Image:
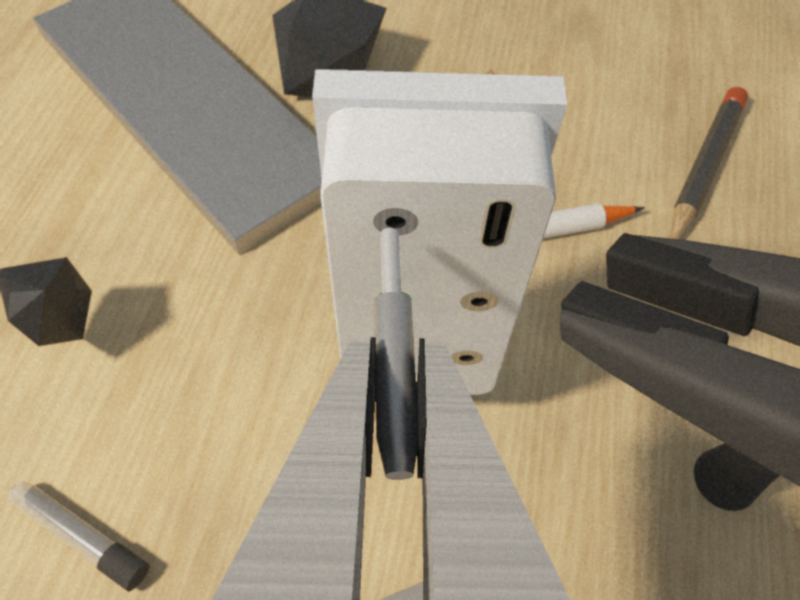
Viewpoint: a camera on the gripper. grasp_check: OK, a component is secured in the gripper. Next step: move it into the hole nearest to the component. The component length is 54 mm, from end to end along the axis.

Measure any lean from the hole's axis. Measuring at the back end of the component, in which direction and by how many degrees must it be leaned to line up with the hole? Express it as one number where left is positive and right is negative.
+3°

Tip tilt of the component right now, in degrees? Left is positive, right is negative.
+3°

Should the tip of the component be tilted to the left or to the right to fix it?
The tip should be tilted to the right.

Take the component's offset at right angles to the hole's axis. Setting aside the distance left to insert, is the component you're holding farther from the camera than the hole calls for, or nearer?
Nearer

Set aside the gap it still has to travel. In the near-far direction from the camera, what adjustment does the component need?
Move it farther from the camera.

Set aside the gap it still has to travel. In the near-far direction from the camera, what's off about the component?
It's too near the camera.

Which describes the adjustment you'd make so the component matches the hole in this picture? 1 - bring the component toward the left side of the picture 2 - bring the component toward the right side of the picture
2
